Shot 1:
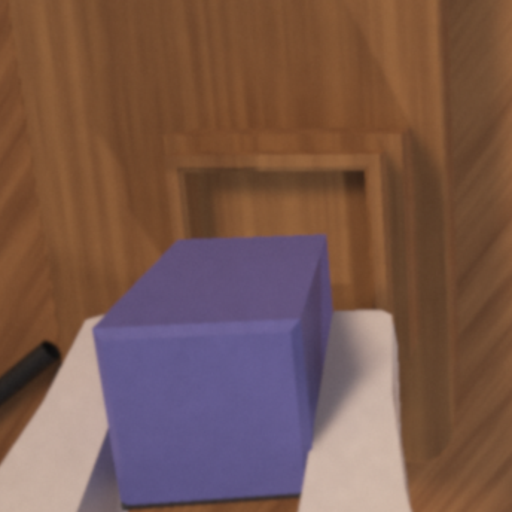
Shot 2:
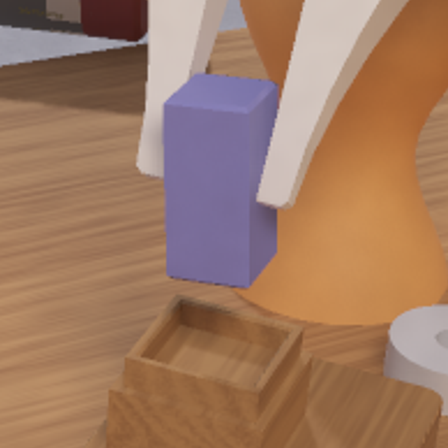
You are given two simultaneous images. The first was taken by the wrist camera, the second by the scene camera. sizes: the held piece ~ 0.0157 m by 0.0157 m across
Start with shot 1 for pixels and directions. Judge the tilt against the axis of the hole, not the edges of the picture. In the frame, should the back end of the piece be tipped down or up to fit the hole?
up
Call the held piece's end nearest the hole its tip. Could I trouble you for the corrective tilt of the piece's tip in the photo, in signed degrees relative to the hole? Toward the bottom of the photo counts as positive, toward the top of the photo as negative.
+2°
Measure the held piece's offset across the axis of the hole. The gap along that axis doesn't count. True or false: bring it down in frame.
False
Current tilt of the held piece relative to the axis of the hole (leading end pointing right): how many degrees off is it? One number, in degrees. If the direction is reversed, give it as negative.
-7
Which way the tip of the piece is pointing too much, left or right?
It points too much to the left.
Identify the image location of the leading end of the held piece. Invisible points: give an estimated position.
x=261, y=304
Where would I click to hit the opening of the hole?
x=280, y=260
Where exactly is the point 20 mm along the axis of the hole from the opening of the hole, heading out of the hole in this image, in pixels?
x=237, y=297
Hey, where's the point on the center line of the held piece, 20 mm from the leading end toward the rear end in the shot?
x=233, y=364
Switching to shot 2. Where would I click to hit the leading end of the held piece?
x=222, y=268
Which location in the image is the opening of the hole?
x=216, y=341
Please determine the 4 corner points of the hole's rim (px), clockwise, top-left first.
x=182, y=300, x=290, y=329, x=252, y=385, x=139, y=354
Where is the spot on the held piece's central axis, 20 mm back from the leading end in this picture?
x=221, y=163
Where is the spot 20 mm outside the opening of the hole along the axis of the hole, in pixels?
x=225, y=245
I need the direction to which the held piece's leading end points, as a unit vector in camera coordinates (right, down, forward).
[0.01, 0.84, 0.54]
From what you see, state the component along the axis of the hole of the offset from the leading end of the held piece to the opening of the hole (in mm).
14.1
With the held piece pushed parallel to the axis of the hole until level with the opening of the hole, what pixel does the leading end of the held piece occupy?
x=216, y=335
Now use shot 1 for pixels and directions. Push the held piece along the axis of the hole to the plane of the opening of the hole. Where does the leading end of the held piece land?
x=288, y=277
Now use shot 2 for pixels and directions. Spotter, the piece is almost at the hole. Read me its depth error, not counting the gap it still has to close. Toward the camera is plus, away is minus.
-2.3 mm
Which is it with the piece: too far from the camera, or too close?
Too far from the camera, 2.3 mm.
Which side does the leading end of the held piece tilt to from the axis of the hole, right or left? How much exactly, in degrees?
6° right
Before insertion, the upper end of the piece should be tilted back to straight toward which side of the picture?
Right
